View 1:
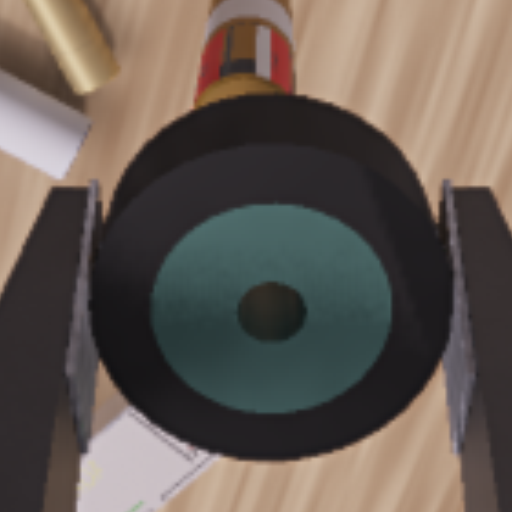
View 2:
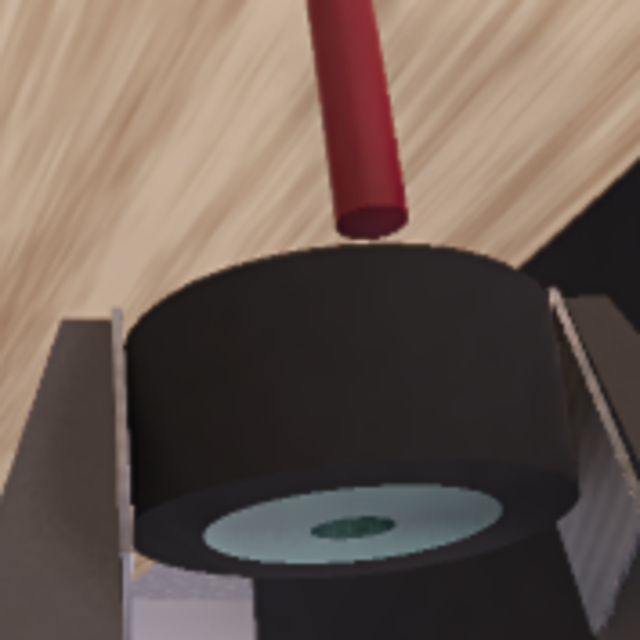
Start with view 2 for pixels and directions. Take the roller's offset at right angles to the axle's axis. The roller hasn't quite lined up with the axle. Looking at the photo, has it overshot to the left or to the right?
It has overshot to the left.
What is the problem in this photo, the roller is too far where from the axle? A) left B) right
A
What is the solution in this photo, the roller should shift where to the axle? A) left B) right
B
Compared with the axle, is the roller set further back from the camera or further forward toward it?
Further back
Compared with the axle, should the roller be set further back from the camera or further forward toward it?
Further forward
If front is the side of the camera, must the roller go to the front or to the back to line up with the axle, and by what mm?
To the front, 1.6 mm.
